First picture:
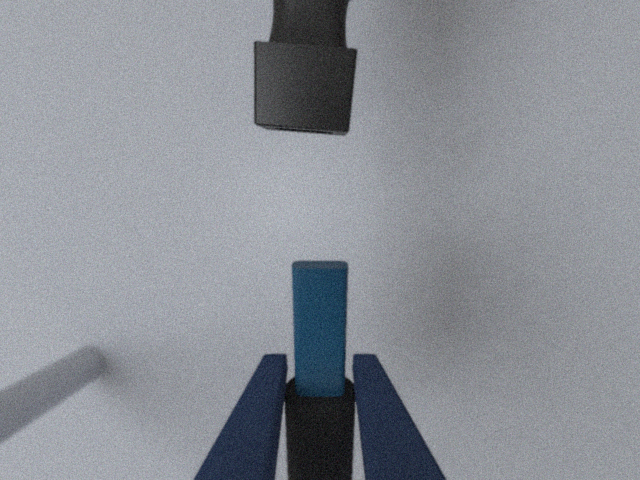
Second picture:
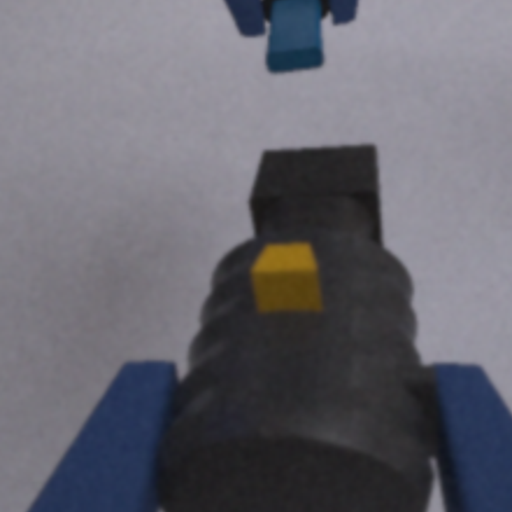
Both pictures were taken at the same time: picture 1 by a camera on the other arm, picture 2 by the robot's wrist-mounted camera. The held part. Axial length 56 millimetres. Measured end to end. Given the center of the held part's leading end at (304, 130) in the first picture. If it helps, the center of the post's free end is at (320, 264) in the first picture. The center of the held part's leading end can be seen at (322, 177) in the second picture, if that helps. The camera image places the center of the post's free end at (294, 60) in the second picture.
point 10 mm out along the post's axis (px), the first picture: (320, 219)
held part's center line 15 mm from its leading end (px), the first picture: (307, 54)
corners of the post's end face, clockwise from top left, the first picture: (292, 260), (347, 260), (349, 268), (290, 268)
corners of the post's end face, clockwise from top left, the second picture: (263, 54), (322, 45), (325, 67), (267, 75)
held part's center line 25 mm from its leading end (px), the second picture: (311, 274)
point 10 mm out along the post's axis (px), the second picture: (294, 82)
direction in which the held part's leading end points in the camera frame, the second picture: [0.10, -0.44, 0.89]
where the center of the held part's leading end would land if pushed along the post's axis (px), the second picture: (318, 99)
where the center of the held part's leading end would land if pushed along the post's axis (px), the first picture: (305, 251)

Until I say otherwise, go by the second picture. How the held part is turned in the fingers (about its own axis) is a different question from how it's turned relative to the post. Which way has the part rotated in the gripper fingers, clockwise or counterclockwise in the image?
Counterclockwise

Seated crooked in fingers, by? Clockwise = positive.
-7°

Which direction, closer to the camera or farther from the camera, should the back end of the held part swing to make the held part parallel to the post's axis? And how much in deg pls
3 degrees farther

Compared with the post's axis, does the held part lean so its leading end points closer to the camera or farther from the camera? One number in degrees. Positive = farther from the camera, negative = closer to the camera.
3

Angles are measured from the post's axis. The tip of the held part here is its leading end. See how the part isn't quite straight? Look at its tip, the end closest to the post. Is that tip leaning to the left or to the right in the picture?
Right

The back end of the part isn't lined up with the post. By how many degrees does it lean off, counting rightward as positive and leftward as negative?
-5°

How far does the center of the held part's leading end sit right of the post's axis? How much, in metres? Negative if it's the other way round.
0.0049

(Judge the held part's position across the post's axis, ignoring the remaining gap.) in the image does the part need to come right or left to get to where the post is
left

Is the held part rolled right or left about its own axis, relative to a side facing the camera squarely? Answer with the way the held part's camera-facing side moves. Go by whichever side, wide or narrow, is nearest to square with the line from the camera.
left

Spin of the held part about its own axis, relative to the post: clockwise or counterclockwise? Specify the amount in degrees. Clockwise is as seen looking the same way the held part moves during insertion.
2 degrees clockwise

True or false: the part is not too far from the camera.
False
